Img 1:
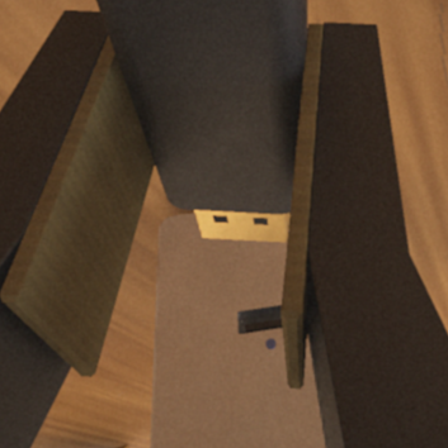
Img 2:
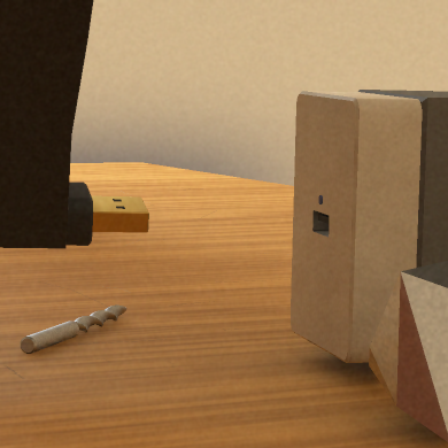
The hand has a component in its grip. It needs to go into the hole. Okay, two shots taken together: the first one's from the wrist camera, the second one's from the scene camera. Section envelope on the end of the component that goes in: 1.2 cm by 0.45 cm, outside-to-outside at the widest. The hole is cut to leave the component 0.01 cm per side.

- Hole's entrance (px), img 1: (268, 318)
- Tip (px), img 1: (246, 226)
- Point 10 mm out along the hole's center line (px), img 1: (262, 297)
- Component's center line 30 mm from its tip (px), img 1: (221, 78)
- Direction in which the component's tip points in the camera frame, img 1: [-0.02, 0.62, 0.78]
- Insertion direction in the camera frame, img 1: [0.04, 0.62, 0.78]
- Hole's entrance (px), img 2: (320, 223)
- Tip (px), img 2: (145, 214)
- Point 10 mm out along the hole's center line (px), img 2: (276, 223)
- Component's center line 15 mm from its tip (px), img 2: (74, 213)
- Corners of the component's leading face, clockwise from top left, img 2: (141, 196), (149, 212), (148, 233), (140, 216)
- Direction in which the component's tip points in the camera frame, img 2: [0.97, 0.00, 0.23]
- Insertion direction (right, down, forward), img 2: [0.96, -0.02, 0.28]
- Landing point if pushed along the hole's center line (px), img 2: (319, 214)
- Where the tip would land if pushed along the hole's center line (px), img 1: (274, 326)
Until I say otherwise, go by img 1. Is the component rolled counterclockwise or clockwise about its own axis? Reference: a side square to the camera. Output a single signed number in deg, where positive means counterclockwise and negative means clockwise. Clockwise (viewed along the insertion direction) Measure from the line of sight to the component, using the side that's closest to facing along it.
-16
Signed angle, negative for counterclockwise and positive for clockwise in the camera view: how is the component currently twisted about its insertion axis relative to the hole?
11°
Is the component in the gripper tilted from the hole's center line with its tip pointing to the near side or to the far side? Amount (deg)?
Far side, 1°
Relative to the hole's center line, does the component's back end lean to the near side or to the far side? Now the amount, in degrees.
Near side, 1°
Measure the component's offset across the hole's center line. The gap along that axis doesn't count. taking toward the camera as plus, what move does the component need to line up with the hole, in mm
-1.9 mm
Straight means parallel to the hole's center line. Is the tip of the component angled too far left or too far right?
Too far left
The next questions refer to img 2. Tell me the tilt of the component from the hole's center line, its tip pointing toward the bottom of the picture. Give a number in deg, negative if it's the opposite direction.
1
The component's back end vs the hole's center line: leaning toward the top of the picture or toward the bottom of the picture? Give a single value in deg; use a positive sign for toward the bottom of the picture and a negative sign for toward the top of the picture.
-1
